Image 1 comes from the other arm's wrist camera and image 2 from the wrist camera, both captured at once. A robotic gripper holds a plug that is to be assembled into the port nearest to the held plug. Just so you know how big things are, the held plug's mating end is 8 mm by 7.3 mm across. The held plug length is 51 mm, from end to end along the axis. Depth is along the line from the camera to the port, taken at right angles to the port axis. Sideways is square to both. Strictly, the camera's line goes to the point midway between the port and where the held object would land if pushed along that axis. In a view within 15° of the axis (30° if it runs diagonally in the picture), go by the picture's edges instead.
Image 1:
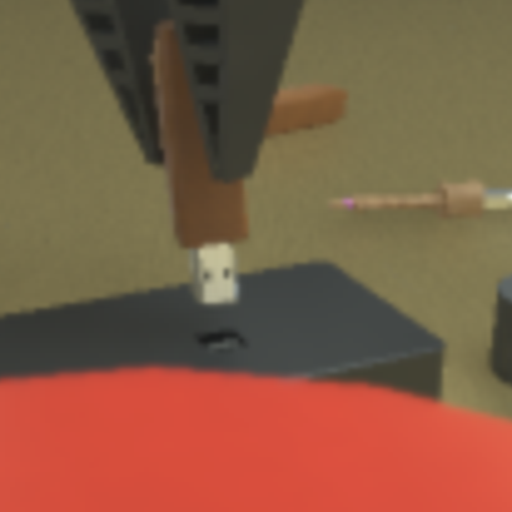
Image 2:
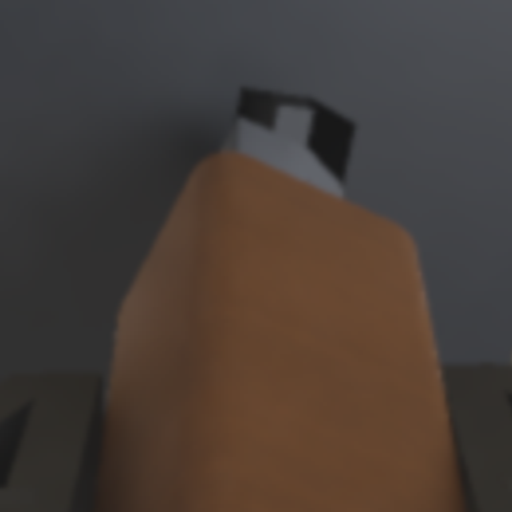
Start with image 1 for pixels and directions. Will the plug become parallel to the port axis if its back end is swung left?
No
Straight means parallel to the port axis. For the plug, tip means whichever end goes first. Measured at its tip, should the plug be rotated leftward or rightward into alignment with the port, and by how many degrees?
Leftward, 6°
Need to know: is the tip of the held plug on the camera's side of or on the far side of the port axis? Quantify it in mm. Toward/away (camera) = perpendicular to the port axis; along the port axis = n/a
2.2 mm to the far side
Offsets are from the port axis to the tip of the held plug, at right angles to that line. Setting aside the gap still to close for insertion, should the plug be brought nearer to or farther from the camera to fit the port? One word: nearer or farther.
nearer
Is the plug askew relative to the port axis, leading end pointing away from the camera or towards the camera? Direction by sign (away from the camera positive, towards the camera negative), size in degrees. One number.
-3
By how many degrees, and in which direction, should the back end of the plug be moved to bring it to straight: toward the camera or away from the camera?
3°, toward the camera
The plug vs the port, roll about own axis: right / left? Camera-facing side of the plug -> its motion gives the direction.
Left
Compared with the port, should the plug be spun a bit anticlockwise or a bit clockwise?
anticlockwise
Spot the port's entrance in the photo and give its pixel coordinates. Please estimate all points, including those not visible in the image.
x=222, y=341
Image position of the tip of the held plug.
x=216, y=296
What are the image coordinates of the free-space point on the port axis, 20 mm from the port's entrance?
x=224, y=241
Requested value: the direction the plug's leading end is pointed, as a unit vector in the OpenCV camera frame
[0.11, 0.93, 0.35]
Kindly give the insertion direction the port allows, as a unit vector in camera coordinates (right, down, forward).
[0.00, 0.91, 0.41]
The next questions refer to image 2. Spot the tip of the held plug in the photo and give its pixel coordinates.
x=264, y=197
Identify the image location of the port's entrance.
x=288, y=159
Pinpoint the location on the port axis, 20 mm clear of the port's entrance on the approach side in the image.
x=338, y=276
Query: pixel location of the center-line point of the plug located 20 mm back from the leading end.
x=268, y=353
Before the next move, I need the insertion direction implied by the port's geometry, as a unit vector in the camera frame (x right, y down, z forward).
[-0.03, -0.27, 0.96]
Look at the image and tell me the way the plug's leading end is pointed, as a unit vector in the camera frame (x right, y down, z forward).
[0.08, -0.33, 0.94]
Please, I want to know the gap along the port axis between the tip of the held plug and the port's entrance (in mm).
8.0
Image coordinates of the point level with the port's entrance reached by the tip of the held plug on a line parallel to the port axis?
x=248, y=155
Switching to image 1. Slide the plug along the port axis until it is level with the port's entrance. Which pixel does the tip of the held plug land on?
x=216, y=335
